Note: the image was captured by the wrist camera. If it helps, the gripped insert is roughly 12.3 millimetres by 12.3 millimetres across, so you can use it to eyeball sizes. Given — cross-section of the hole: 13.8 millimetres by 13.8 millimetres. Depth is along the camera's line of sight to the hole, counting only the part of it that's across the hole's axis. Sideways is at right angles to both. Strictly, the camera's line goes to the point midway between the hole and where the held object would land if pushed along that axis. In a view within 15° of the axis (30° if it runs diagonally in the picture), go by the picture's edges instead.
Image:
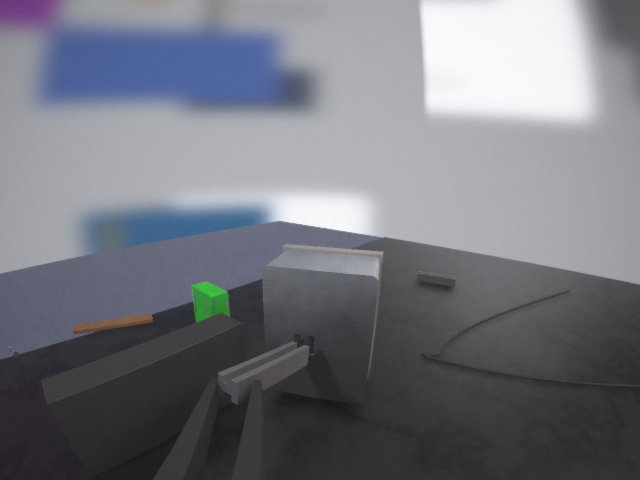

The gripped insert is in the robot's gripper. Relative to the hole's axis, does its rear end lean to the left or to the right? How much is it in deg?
left, 20°

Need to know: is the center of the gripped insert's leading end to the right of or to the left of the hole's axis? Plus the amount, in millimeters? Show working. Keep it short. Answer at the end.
Tip at [300, 352], hole at [303, 344]
Gap along the axis ≈ 10.1 mm
Pushed straight in, it lands at [304, 344]
Its miss has a component of 0.8 px to the right
Scale that way ≈ 1.55 px/mm
Offset = 0.8 / 1.55 = 0.5 mm
Final answer: right, 0.5 mm

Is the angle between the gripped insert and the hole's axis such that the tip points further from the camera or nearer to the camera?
further
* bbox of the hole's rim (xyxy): [293, 334, 314, 354]
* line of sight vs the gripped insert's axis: 37°
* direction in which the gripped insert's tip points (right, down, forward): [0.49, 0.03, 0.87]
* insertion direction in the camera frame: [0.24, -0.21, 0.95]
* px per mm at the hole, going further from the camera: 1.2
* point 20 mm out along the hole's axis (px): [294, 361]
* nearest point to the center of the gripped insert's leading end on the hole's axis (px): [299, 352]
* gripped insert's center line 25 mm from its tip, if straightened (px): [287, 376]
